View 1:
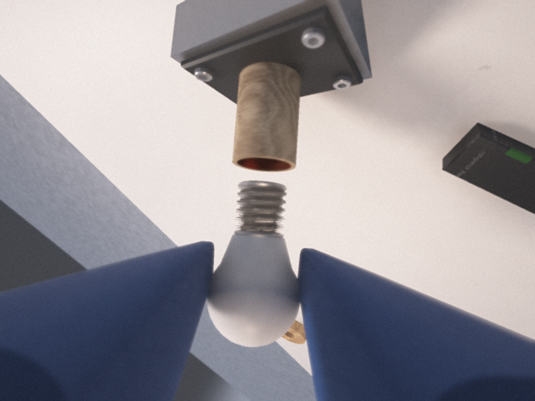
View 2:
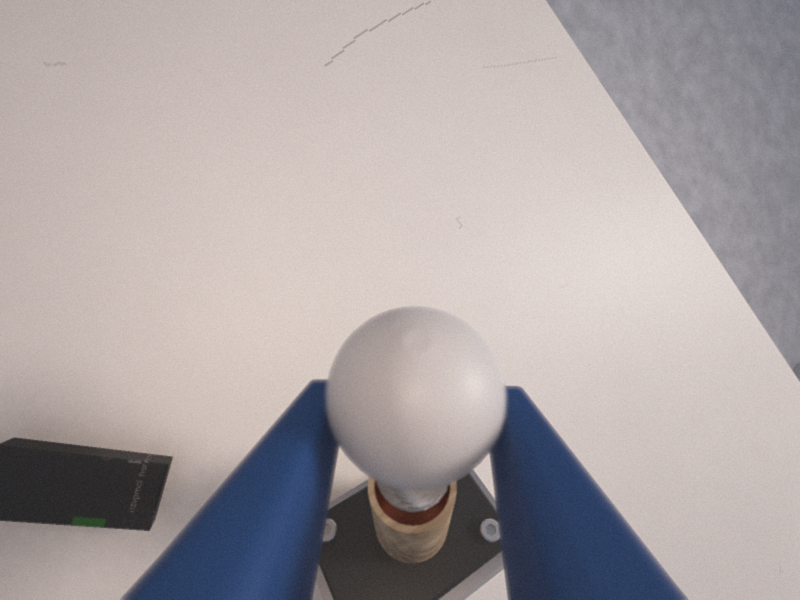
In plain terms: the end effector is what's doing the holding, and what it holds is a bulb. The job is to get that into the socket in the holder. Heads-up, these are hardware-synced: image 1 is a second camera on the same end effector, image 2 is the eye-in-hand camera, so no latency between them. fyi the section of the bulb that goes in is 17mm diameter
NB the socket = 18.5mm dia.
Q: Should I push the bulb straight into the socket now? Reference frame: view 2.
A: Yes. It's lined up and straight, so push it straight in.
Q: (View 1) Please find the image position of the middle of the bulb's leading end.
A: (262, 185)
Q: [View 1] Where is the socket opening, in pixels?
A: (264, 164)
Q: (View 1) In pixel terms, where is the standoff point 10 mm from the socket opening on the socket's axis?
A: (261, 194)
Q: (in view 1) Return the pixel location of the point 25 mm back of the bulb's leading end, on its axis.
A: (256, 261)
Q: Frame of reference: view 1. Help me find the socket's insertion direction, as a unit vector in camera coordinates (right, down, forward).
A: [0.07, -0.99, 0.12]
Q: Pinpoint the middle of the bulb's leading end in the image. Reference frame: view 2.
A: (412, 474)
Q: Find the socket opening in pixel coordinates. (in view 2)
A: (412, 484)
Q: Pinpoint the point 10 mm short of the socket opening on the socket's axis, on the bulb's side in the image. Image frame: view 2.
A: (412, 467)
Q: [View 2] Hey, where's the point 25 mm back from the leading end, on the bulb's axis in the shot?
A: (414, 423)
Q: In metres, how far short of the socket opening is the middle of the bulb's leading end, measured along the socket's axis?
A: 0.007 m
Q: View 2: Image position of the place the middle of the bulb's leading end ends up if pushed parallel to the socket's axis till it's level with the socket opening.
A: (412, 485)
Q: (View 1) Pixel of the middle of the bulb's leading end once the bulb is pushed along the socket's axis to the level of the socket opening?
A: (264, 164)
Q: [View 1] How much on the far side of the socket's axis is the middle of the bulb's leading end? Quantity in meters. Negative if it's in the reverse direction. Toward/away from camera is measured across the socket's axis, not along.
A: 0.000
